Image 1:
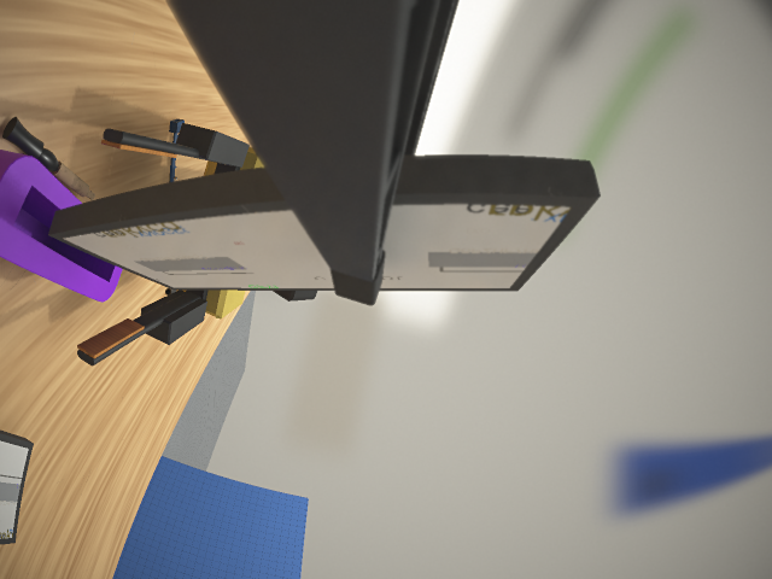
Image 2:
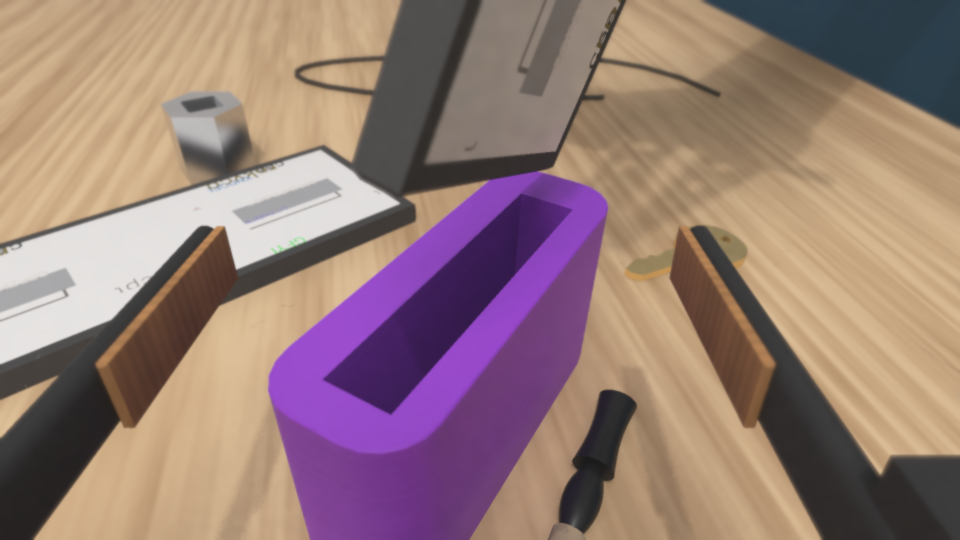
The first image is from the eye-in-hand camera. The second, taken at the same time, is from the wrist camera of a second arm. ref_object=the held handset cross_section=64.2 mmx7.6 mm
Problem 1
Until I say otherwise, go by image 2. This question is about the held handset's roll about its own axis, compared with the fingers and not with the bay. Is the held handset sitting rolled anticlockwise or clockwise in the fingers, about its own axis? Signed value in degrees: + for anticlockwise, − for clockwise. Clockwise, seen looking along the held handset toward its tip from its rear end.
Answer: 11
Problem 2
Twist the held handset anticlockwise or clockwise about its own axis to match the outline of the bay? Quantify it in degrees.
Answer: 2° clockwise
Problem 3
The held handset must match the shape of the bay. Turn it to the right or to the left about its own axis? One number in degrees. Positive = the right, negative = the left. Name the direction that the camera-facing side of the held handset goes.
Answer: -2
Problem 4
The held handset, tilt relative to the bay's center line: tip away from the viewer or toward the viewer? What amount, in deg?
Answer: 14° toward
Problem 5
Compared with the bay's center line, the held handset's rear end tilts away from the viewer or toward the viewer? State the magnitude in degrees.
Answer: 14° away
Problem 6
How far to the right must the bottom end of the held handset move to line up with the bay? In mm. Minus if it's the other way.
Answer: -0.5
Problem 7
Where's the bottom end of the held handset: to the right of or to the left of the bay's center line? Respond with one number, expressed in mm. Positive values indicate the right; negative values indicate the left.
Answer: 0.5
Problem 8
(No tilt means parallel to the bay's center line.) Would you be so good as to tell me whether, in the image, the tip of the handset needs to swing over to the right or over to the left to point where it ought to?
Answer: It needs to swing 19° over to the right.
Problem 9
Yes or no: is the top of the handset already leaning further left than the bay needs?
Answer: no
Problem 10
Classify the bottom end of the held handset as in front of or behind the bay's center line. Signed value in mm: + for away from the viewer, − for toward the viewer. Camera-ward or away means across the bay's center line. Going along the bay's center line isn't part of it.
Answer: -0.2
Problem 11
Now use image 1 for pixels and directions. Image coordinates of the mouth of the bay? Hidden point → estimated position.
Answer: (75, 243)
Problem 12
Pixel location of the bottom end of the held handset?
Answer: (119, 257)
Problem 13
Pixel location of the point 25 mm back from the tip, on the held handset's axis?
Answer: (165, 253)
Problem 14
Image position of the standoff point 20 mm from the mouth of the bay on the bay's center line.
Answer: (112, 256)
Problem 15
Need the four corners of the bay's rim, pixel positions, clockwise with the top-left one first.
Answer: (31, 184), (119, 255), (109, 282), (13, 225)
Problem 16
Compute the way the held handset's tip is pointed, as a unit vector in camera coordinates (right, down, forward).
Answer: [-0.99, 0.00, 0.12]
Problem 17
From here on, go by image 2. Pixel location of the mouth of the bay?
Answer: (471, 278)
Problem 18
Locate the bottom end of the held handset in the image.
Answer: (477, 173)
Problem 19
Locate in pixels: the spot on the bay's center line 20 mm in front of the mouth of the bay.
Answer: (473, 188)
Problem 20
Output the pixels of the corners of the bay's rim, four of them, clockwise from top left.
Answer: (321, 379), (521, 193), (572, 209), (391, 415)
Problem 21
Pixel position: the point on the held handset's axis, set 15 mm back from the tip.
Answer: (510, 89)
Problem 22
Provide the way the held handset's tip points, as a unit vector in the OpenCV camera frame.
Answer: [-0.37, 0.86, 0.36]
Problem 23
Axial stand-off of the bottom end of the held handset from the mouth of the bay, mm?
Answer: 23.1 mm
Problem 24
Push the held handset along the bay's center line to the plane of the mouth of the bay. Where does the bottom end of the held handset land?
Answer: (474, 278)
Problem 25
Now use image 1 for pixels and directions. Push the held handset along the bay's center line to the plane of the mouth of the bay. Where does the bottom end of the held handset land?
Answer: (76, 241)
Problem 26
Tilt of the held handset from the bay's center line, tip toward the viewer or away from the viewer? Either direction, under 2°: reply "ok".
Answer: Away
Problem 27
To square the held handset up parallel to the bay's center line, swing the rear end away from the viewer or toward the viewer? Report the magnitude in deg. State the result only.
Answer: 20° away
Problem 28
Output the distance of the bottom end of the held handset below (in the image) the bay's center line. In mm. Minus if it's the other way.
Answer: -0.5
